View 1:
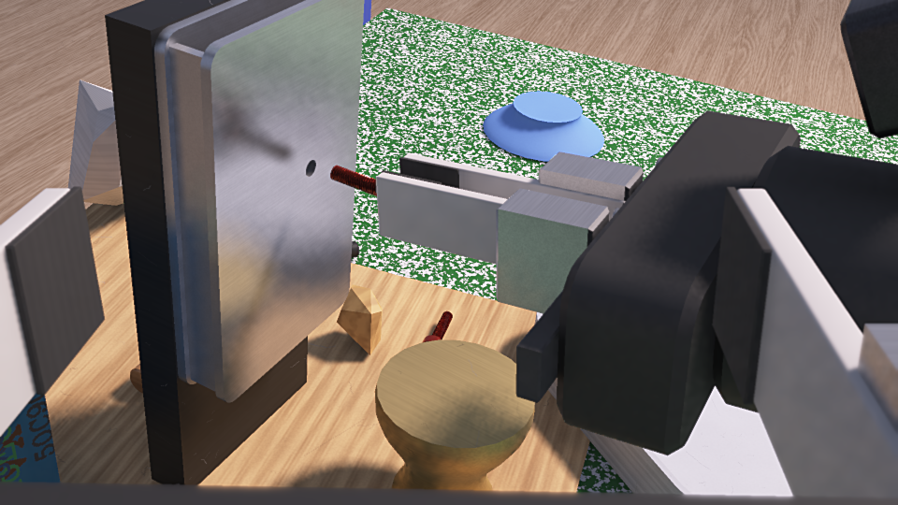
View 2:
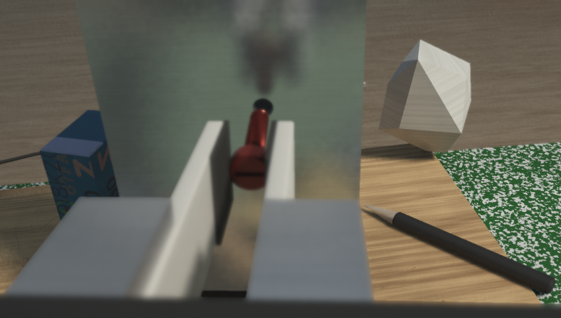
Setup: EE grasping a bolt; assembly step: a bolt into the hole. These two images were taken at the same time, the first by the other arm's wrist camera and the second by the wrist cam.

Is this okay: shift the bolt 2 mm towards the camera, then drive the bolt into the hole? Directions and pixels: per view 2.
Not yet. That move goes the wrong way. Shift the bolt 2 mm away from the camera. Then guide it straight in.
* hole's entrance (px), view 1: (310, 168)
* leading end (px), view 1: (334, 172)
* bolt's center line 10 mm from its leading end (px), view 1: (361, 182)
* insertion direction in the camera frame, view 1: [-0.87, -0.34, 0.35]
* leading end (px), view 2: (259, 117)
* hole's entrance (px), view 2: (263, 107)
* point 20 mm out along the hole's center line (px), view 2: (256, 145)
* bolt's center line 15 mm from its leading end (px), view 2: (254, 147)
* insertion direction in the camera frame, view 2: [0.05, -0.53, 0.85]
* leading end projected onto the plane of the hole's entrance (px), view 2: (262, 102)
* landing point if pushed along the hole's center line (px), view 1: (310, 163)
